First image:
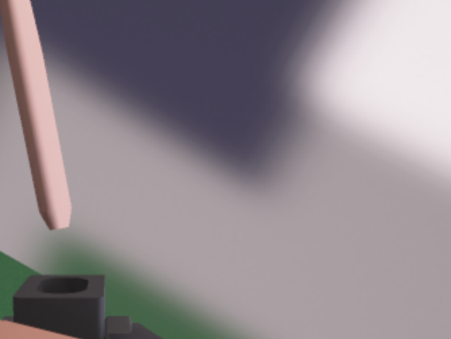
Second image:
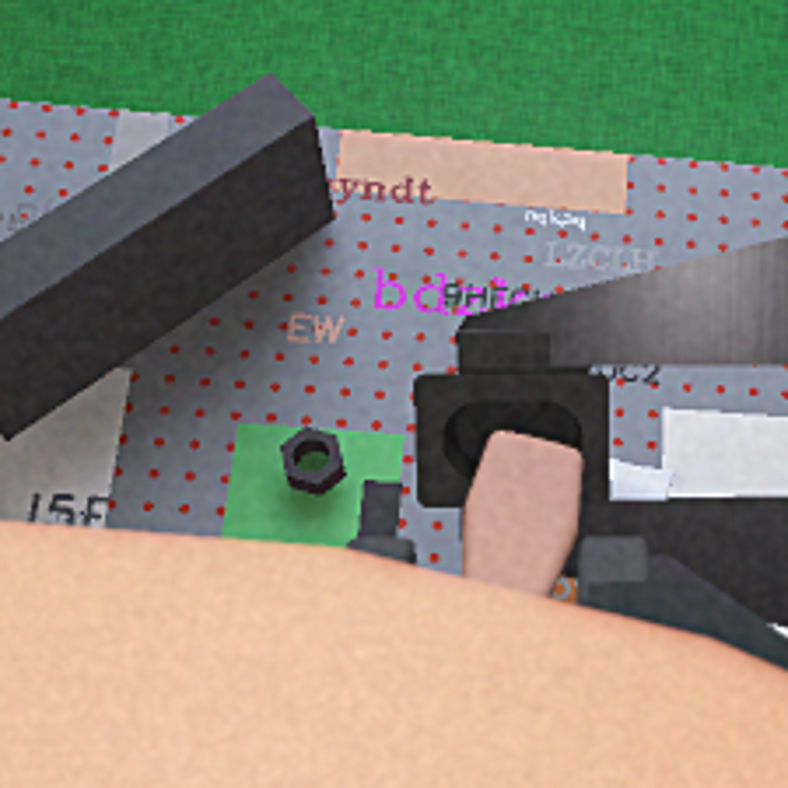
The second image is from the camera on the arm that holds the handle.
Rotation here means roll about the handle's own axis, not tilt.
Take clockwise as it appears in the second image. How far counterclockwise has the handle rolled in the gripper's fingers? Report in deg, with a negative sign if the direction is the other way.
-14.1

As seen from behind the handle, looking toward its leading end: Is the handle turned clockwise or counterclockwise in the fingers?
clockwise

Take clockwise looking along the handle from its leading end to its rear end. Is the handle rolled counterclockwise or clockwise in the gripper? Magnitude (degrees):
counterclockwise, 14.1 degrees
